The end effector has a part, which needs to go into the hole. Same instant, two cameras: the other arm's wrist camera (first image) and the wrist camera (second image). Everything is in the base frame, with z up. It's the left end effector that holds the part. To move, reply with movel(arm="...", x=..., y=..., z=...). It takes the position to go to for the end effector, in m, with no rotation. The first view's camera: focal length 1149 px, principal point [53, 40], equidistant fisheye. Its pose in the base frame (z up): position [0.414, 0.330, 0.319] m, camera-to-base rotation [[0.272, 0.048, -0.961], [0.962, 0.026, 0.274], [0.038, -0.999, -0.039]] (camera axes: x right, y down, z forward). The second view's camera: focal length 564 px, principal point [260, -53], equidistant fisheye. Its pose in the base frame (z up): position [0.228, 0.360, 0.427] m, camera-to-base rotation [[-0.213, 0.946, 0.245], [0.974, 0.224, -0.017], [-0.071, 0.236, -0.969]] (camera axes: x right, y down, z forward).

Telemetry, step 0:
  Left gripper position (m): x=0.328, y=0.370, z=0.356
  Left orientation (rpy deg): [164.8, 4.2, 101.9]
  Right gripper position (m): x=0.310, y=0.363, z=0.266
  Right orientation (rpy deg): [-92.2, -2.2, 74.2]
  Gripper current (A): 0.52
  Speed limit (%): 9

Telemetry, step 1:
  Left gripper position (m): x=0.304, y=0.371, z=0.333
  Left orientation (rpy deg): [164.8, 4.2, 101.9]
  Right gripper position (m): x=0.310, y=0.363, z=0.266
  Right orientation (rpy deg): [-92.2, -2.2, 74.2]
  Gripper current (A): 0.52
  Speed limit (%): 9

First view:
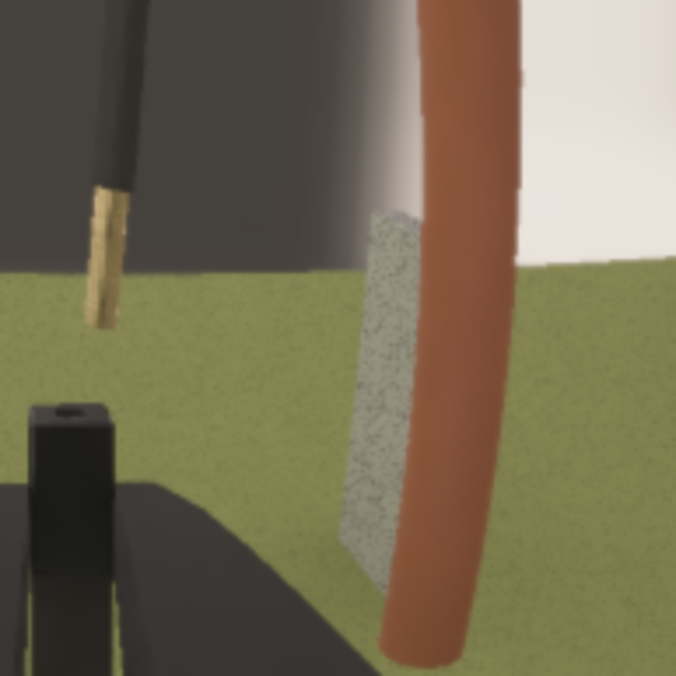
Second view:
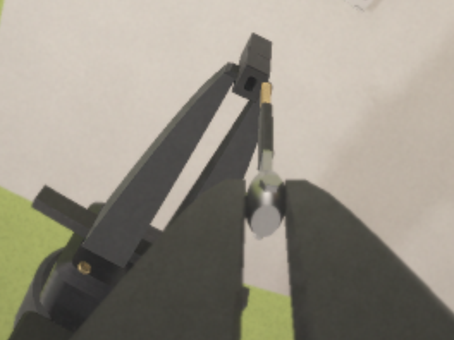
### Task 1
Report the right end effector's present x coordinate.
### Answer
0.310
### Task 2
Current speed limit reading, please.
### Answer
9%
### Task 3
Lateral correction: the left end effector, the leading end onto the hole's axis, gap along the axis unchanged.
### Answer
movel(arm="left", x=0.307, y=0.367, z=0.333)
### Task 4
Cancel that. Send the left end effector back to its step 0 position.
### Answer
movel(arm="left", x=0.328, y=0.370, z=0.356)
